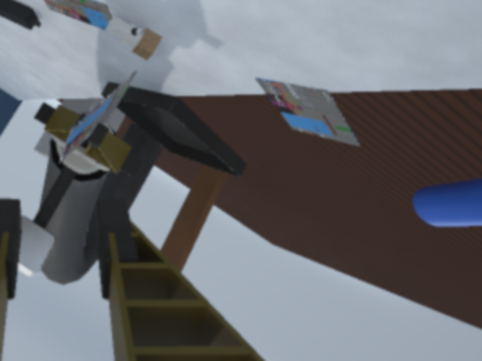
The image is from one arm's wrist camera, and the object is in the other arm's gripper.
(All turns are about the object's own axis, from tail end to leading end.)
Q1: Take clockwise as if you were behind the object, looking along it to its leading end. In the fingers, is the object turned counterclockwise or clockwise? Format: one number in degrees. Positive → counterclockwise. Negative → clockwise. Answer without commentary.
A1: 16
